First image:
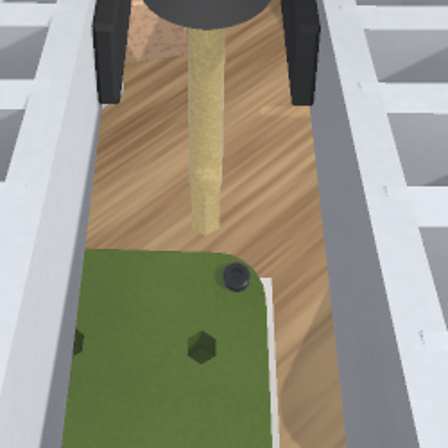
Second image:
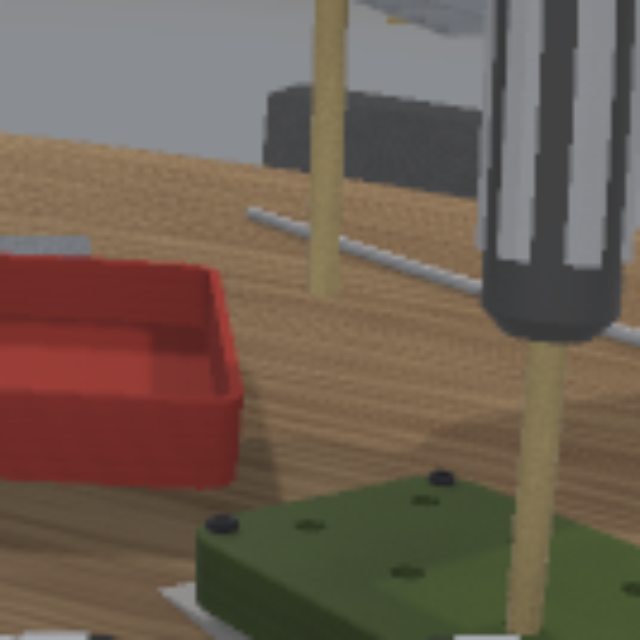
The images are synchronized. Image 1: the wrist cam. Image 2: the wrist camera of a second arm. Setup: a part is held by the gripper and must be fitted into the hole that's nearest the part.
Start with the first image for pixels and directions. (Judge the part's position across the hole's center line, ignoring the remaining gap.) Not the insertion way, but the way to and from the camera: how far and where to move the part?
1.3 mm farther from the camera

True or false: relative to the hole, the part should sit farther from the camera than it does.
True
